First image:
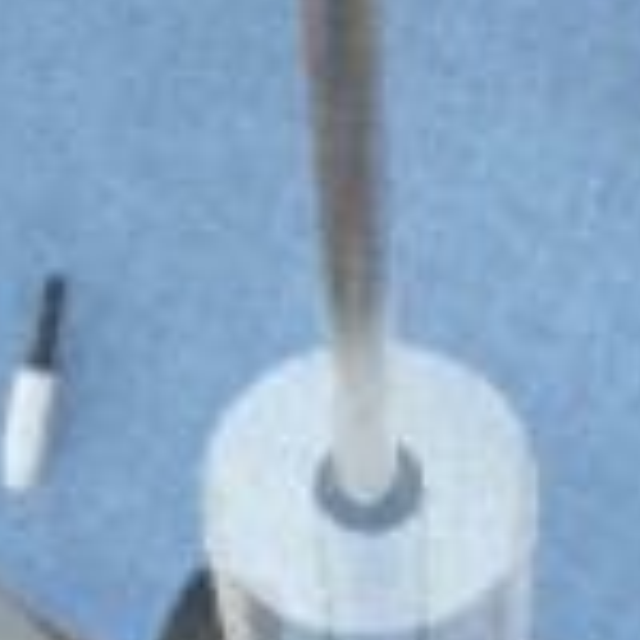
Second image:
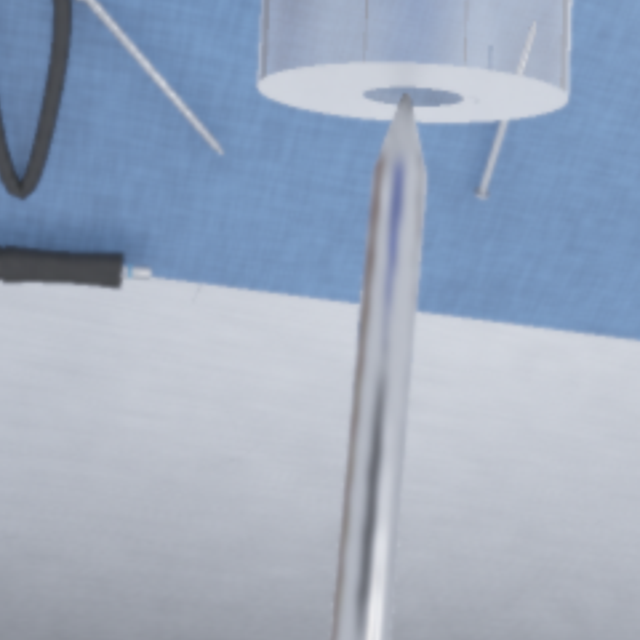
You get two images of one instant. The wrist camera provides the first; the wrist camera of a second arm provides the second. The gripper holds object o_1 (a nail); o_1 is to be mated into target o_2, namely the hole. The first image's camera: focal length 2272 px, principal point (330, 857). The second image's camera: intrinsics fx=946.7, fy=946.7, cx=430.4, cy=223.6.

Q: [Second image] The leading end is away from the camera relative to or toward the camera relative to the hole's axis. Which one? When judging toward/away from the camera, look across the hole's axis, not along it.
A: toward
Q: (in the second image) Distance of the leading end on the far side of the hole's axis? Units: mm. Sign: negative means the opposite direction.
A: -2
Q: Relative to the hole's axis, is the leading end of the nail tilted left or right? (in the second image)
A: right
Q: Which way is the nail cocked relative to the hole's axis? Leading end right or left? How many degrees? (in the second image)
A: 2° right
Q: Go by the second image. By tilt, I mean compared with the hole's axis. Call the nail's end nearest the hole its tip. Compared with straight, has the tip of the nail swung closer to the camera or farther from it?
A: farther
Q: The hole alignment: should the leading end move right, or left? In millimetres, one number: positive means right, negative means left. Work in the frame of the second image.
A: 0
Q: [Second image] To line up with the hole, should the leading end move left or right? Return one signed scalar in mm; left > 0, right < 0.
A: 0
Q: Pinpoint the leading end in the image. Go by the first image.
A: (367, 508)
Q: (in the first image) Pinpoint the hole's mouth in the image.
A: (368, 484)
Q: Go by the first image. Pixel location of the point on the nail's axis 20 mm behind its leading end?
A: (358, 332)
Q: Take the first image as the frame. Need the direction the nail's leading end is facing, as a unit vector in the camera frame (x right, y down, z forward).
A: [0.04, 0.26, 0.97]
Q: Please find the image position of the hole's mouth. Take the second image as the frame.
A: (413, 97)
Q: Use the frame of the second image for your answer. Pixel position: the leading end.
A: (406, 95)
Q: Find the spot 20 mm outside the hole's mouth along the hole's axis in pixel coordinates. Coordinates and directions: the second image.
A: (400, 432)
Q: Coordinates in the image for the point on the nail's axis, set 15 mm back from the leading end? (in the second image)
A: (384, 352)
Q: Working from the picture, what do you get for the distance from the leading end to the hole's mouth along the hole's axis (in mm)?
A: 0
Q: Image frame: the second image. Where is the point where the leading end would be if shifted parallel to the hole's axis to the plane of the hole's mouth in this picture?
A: (406, 92)
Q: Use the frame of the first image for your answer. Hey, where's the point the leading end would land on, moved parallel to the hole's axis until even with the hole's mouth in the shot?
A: (367, 509)
